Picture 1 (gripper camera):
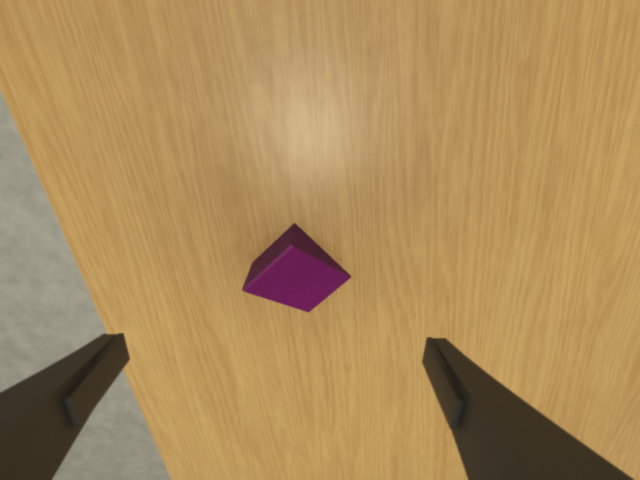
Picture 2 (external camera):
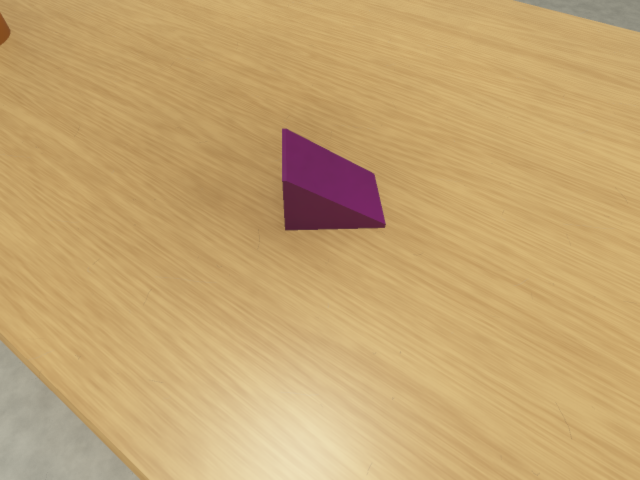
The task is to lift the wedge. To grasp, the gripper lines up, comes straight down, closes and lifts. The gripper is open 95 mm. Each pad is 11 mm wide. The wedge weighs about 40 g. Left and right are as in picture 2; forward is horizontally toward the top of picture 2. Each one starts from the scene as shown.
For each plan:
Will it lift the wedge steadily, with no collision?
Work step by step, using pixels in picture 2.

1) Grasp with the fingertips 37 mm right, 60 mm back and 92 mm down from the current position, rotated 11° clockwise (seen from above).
Open fingertips: [272, 283] and [429, 190]
Their height above the table: 23 mm
Way in: clear.
Between the pads: nothing. They close 20 mm to the side of it.
Answer: No

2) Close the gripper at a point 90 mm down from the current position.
Open fingertips: [217, 188] and [341, 110]
Their height above the table: 25 mm
Way in: clear.
The fingers overlap it by 11 mm from their tips.
They meet a corner or a slope.
That's too steep for friction to hold.
Answer: No
